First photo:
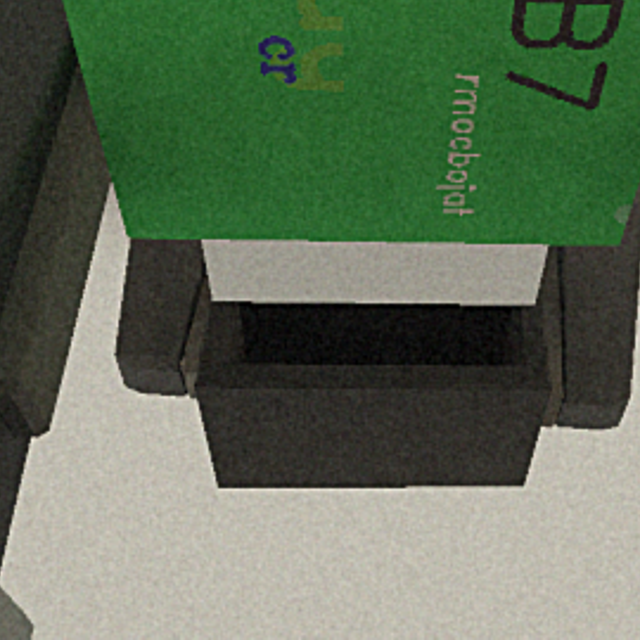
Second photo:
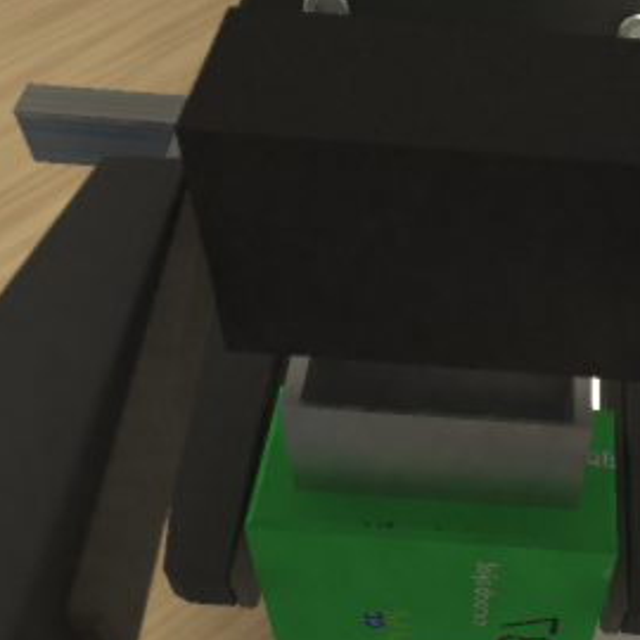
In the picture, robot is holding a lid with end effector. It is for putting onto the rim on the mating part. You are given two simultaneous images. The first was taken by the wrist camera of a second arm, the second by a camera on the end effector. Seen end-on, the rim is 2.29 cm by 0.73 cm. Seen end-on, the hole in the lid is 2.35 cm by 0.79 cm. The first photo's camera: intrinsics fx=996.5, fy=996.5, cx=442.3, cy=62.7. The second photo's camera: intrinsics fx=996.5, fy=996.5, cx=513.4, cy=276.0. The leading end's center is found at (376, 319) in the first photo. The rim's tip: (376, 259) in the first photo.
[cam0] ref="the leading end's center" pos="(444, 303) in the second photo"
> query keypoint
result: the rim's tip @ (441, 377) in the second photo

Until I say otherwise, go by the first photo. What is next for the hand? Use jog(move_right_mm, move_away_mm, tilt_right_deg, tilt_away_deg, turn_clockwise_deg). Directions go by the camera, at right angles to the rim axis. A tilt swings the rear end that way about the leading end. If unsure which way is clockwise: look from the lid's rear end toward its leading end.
jog(-0.1, -0.1, 0, 0, 0)
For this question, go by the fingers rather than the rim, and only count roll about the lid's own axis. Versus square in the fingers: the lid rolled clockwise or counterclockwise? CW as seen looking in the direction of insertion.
clockwise
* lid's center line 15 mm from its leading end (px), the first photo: (374, 407)
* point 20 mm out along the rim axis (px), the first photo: (373, 390)
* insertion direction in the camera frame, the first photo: [0.06, -0.71, -0.70]
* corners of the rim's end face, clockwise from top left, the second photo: (298, 328), (592, 350), (593, 428), (278, 405)
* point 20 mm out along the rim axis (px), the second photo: (444, 175)
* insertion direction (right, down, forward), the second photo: [-0.06, 0.68, 0.73]
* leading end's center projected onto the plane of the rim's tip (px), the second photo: (443, 378)
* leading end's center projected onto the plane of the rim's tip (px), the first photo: (378, 258)
